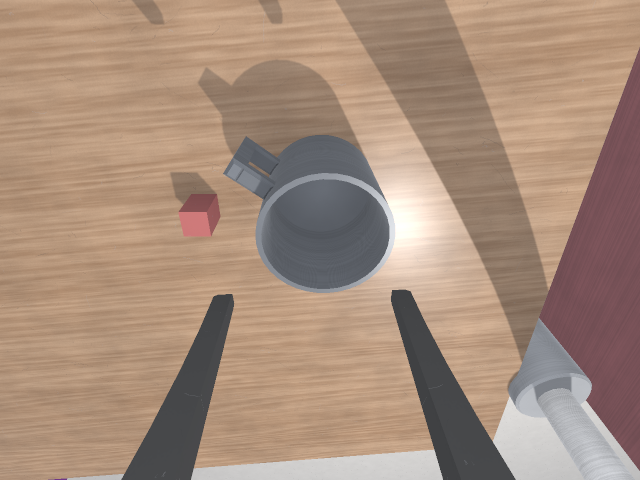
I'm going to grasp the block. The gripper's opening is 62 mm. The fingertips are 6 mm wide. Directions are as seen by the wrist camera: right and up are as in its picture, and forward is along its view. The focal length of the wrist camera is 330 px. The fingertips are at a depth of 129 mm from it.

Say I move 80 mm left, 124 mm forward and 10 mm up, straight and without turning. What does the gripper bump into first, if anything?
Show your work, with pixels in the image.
Path of the gripper's tip: (312, 296) to (212, 255)
Height above the table: 153 mm to 39 mm
After 103 mm, a finger hits the mug at (278, 272).
Answer: The mug

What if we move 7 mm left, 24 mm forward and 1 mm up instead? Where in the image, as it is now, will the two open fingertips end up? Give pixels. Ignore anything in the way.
(232, 287) and (365, 284)

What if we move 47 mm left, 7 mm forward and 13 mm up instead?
(124, 265) and (275, 261)
